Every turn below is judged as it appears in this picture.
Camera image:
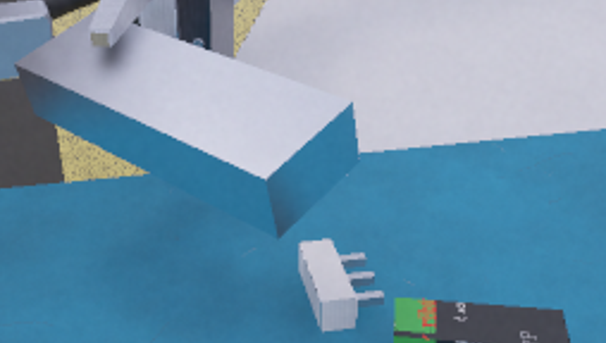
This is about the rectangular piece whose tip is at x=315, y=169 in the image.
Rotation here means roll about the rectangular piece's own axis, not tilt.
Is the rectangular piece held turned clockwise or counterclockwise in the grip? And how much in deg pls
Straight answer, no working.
counterclockwise, 14 degrees
